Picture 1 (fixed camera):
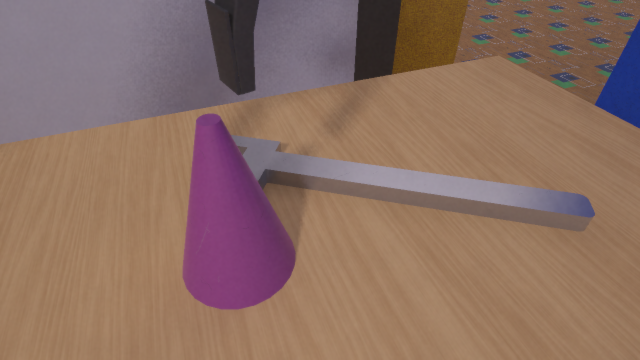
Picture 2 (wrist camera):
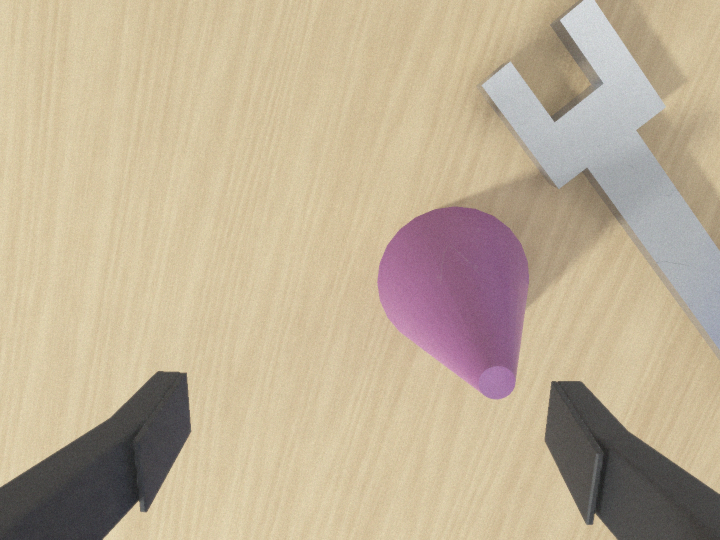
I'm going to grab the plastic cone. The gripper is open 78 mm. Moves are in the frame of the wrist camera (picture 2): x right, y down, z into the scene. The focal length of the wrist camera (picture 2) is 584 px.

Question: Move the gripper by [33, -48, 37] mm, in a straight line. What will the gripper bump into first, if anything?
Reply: Nothing
